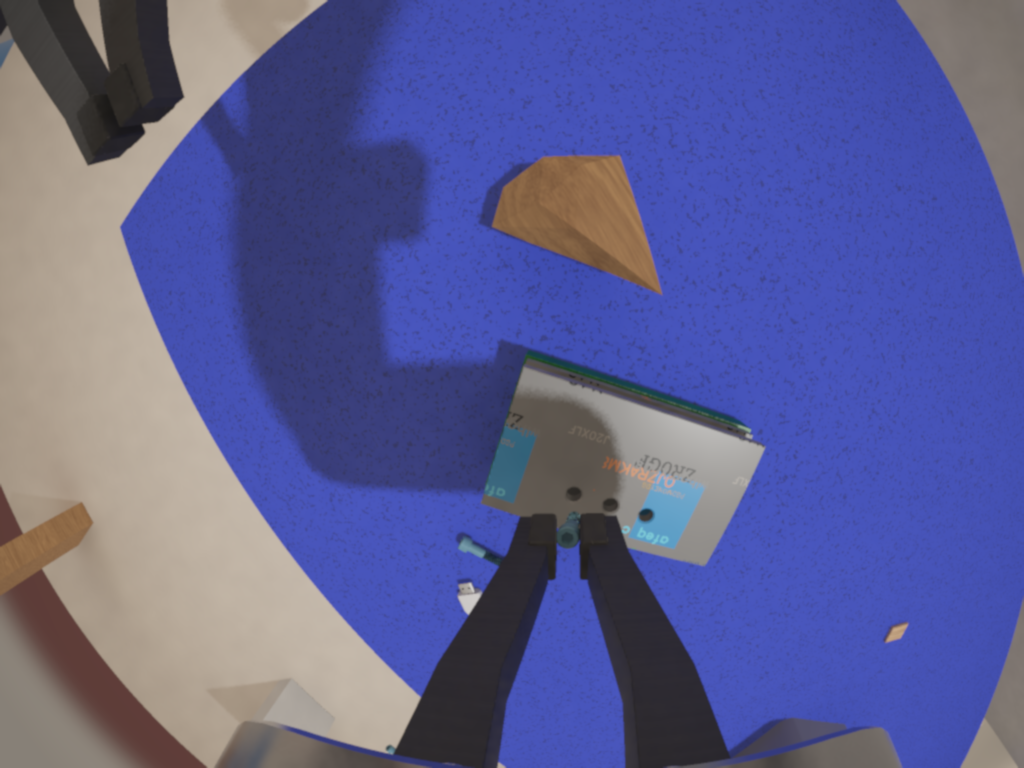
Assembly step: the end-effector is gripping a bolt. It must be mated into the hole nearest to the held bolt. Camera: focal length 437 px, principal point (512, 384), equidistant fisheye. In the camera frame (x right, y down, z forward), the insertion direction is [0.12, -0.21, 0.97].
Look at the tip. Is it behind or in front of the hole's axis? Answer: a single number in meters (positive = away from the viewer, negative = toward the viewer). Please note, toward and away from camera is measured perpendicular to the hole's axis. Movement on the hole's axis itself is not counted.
+0.0044
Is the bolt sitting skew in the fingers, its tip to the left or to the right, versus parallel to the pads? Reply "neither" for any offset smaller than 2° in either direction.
right
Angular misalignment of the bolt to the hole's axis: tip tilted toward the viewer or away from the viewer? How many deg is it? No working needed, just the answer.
13.9° away
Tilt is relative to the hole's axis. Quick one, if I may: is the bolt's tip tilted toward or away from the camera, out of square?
Away
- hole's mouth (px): (573, 495)
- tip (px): (574, 517)
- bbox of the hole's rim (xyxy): [565, 488, 581, 502]
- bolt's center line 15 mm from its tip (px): (570, 528)
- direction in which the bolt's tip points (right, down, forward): [0.22, 0.03, 0.97]
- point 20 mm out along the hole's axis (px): (574, 520)
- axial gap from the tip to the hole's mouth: 0.0101 m
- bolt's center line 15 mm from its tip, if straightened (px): (574, 538)
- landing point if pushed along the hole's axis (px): (574, 504)
